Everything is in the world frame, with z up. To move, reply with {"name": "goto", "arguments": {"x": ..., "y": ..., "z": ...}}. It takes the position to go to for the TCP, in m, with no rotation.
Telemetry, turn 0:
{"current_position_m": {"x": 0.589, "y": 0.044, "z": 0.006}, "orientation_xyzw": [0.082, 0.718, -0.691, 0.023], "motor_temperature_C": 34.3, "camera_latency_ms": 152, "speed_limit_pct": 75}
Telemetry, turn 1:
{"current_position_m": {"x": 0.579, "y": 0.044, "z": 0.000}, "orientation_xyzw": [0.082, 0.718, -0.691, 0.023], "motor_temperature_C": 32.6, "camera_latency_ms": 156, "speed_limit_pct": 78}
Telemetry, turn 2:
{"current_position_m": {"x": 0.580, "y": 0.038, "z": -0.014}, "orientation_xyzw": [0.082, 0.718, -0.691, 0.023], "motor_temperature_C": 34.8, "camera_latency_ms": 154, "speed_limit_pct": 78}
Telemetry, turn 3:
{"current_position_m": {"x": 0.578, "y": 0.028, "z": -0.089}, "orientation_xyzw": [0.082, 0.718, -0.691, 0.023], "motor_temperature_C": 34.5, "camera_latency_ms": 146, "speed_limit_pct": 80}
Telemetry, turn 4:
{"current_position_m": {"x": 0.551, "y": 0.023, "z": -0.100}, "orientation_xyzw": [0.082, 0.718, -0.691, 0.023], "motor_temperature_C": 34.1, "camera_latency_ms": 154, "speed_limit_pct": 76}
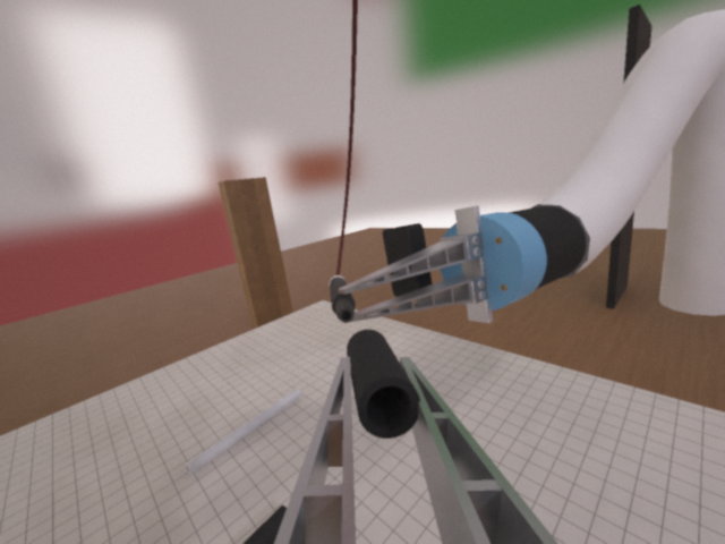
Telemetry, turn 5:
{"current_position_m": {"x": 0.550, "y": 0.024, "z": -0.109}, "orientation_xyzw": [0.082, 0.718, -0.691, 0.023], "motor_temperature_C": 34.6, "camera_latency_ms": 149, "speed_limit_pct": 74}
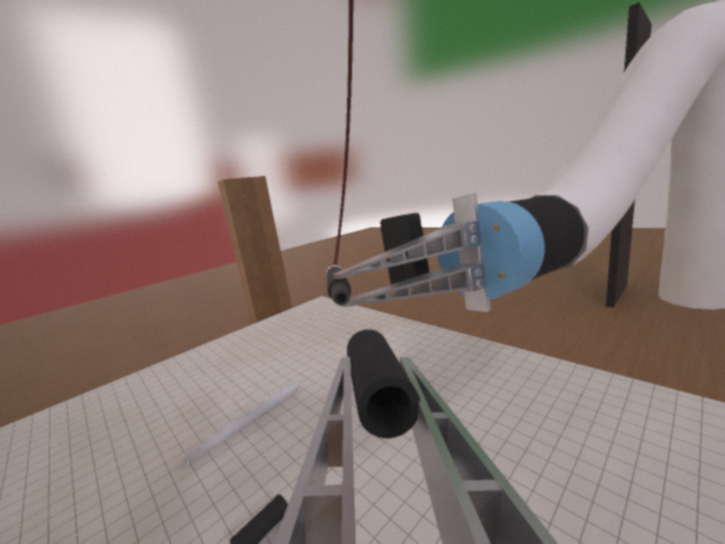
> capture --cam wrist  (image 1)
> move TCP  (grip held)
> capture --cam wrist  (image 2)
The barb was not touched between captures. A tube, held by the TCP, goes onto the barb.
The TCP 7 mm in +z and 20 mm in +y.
{"name": "goto", "arguments": {"x": 0.550, "y": 0.044, "z": -0.102}}
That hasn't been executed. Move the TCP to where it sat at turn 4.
{"name": "goto", "arguments": {"x": 0.551, "y": 0.023, "z": -0.100}}
